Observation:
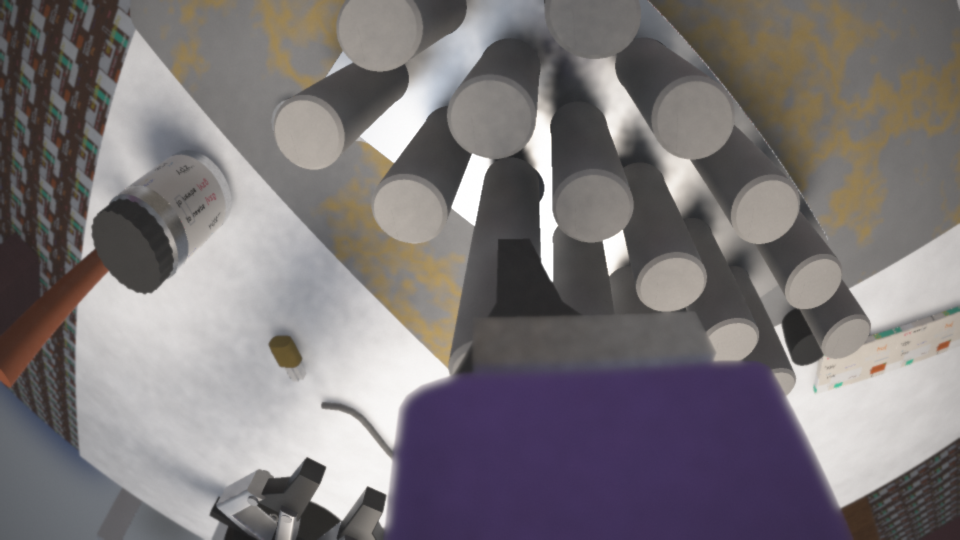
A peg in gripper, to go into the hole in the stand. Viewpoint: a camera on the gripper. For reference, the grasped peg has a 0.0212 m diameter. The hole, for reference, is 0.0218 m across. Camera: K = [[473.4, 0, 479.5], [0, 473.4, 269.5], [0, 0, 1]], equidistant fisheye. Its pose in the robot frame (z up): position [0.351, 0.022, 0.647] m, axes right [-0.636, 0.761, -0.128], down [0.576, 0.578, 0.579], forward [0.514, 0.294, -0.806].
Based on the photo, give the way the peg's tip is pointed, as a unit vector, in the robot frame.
[0.02, -0.04, -1.00]
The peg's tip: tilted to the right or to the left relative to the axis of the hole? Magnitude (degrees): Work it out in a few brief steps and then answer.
Tip at (511, 181)
30 mm back along its center line: (508, 221)
If it were straight, that would be at (504, 220)
The difference has a component of 3.7 px to the right
At about 3.05 px/mm, that's 3.7 / 3.05 = 1.2 mm
Its tail end leans asin(1.2 / 30) = 2° that way, so its tip points to the left
So: 2° left
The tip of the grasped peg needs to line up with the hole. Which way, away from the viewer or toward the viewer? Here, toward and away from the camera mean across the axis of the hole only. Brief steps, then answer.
Tip at (511, 181), hole at (517, 187)
Gap along the axis ≈ 5.4 mm
Pushed straight in, it lands at (512, 176)
Its miss has a component of 10.9 px toward the viewer
Scale that way ≈ 2.28 px/mm
Offset = 10.9 / 2.28 = 4.8 mm
So: Away
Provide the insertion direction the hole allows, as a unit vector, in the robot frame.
[0.00, 0.00, -1.00]
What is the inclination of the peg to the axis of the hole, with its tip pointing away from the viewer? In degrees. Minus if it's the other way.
0
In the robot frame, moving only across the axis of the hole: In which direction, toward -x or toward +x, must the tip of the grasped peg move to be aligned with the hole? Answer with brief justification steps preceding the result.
Move to the right ≈ 2.9 mm, along [-0.56, 0.83, 0.00]
Move away from the viewer ≈ 4.8 mm, along [0.83, 0.56, 0.00]
x: 2.9 × -0.56 + 4.8 × 0.83 = 2.4 mm
So: +x
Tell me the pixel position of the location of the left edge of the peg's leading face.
(486, 178)
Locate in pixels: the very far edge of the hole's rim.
(514, 211)
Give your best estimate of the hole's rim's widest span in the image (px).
55
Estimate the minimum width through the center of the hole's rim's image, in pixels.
49
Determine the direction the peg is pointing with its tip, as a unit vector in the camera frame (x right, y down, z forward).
[0.09, -0.59, 0.80]
